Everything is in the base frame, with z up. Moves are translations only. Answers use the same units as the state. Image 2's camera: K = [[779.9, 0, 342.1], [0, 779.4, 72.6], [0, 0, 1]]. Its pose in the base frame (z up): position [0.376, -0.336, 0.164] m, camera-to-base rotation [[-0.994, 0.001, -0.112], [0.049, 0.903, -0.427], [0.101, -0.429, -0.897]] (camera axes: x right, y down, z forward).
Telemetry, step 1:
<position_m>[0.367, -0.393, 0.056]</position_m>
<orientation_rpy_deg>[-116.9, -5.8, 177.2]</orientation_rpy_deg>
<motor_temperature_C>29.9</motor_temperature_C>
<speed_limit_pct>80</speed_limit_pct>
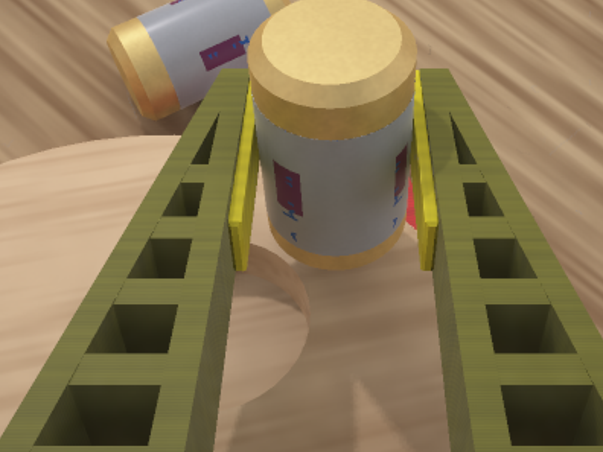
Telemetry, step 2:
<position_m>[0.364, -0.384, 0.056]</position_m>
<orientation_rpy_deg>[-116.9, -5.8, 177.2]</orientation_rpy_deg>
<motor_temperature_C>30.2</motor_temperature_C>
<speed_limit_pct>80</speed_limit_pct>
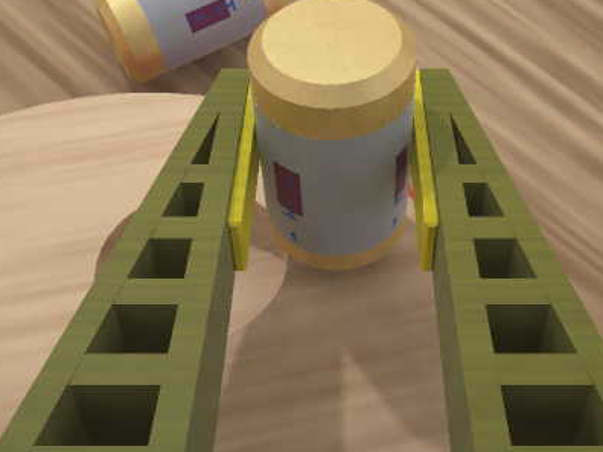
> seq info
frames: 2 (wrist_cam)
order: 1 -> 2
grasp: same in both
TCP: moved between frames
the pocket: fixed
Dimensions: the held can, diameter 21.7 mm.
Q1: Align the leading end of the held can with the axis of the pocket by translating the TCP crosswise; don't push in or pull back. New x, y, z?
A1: [0.387, -0.380, 0.056]
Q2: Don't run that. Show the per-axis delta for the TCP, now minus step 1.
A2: [-0.003, 0.009, 0.000]
